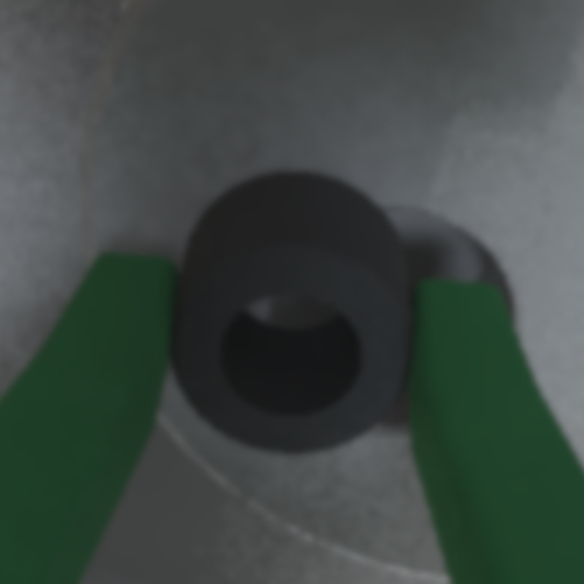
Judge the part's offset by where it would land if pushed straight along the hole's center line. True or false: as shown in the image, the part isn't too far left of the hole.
False
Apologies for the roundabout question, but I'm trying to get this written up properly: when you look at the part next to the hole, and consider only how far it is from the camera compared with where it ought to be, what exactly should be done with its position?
Move it farther from the camera
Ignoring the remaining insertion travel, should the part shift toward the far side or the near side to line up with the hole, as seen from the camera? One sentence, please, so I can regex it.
It should shift toward the far side.
